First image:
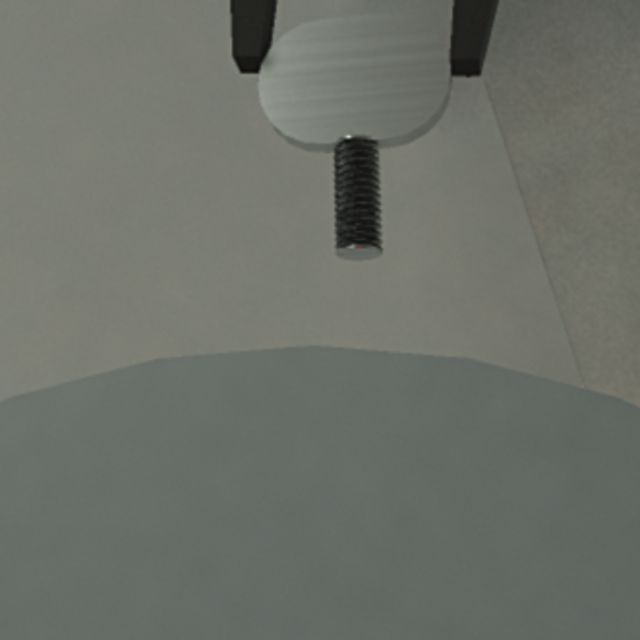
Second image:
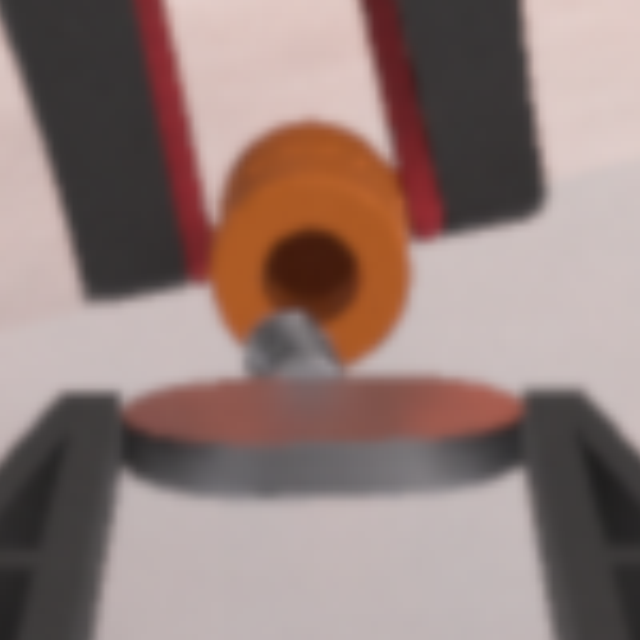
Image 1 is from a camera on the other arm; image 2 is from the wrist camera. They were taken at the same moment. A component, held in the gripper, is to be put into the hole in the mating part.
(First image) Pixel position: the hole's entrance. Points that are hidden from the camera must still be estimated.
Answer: (329, 426)
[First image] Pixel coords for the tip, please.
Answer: (359, 254)
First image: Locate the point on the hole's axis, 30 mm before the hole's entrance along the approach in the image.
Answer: (354, 135)
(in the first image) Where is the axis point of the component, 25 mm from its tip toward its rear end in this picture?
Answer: (353, 31)
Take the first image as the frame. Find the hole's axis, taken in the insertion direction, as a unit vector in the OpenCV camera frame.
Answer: [-0.09, 0.96, -0.26]
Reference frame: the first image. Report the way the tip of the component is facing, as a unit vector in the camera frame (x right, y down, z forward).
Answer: [0.01, 0.96, -0.29]
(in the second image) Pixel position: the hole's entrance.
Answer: (310, 277)
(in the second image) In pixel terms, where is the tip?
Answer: (286, 354)
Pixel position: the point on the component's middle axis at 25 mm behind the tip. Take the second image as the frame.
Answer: (337, 466)
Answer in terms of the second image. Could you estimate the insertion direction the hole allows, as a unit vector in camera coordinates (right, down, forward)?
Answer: [-0.01, -0.18, 0.98]
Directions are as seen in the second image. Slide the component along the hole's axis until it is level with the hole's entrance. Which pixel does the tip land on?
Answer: (288, 291)
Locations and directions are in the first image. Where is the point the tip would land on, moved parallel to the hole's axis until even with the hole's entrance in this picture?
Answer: (344, 428)
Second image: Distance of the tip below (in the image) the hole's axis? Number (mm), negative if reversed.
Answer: 1
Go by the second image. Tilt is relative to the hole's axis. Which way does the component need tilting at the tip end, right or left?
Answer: Right
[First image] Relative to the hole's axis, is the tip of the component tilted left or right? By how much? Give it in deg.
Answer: right, 6°
